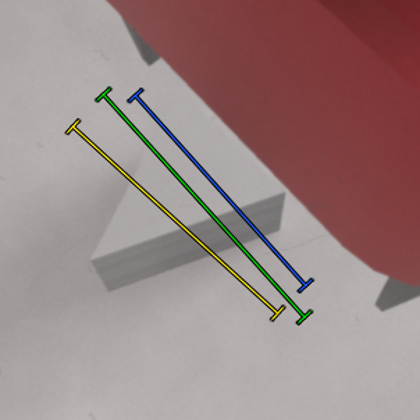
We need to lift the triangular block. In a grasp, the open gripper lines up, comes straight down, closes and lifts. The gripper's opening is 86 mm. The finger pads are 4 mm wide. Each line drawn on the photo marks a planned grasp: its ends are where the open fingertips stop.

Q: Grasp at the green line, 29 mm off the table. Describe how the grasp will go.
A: It's held firmly, and lifts cleanly.
